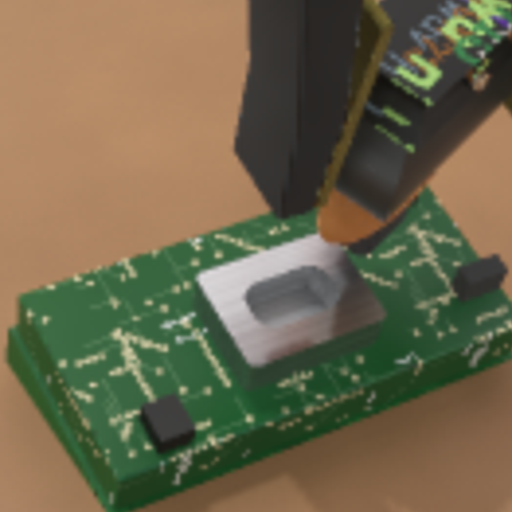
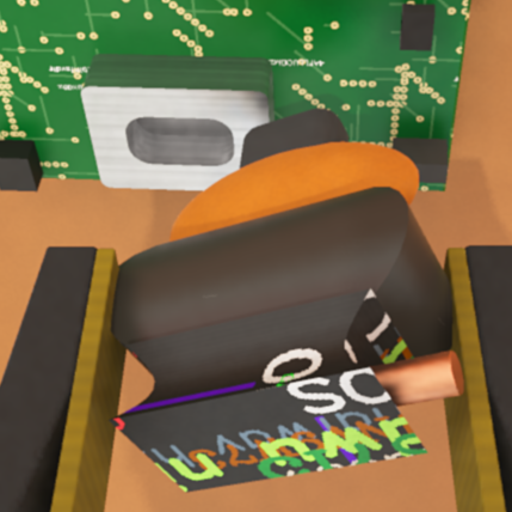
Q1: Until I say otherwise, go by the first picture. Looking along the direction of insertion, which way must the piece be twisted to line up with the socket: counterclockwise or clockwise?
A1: clockwise

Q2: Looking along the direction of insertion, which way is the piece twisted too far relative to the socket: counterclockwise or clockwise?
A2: counterclockwise

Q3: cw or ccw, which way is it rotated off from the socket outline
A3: ccw

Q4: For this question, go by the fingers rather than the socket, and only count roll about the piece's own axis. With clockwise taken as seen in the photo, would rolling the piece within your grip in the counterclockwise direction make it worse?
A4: Yes

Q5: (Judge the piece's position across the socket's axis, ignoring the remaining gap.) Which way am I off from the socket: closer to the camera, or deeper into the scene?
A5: Deeper into the scene.

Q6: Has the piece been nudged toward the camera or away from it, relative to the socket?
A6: Away from it

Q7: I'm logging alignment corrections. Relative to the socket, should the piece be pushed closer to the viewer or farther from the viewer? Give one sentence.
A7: It should be pushed closer to the viewer.

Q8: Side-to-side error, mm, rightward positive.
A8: 9.5 mm
